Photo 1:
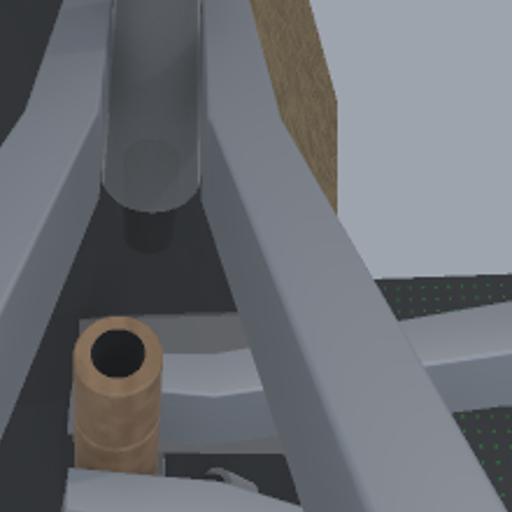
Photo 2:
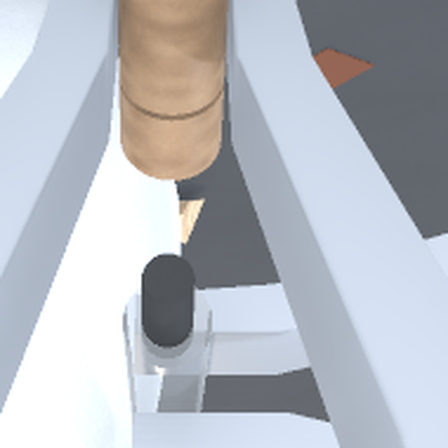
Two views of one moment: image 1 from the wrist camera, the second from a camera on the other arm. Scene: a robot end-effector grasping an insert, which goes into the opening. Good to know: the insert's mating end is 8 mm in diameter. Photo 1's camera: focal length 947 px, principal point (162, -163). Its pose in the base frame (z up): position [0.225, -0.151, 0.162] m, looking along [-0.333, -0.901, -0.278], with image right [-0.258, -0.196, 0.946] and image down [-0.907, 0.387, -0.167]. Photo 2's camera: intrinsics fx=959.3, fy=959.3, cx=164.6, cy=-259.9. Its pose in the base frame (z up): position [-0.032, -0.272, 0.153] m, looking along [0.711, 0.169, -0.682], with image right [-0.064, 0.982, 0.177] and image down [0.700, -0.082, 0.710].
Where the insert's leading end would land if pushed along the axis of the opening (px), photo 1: (145, 353)
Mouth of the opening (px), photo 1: (118, 353)

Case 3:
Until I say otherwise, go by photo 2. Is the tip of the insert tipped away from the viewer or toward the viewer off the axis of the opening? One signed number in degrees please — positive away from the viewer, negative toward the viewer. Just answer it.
0.0
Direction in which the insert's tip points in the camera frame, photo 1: [-0.03, 0.92, 0.40]

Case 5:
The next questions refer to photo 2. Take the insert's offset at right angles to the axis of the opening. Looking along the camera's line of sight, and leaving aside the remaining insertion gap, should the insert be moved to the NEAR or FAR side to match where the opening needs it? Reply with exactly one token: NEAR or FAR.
FAR

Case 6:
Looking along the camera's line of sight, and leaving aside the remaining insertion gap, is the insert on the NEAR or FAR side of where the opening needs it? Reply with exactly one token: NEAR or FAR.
NEAR
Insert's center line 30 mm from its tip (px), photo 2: (166, 388)
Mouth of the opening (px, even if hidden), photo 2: (170, 138)
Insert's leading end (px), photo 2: (168, 277)

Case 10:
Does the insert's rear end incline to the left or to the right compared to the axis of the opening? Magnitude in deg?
0.0°
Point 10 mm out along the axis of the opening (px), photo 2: (169, 184)
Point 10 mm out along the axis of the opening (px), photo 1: (118, 307)
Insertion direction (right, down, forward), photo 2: [0.01, -0.88, -0.48]
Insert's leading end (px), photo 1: (149, 233)
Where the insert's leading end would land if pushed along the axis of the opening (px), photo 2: (170, 164)
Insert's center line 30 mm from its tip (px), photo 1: (154, 66)
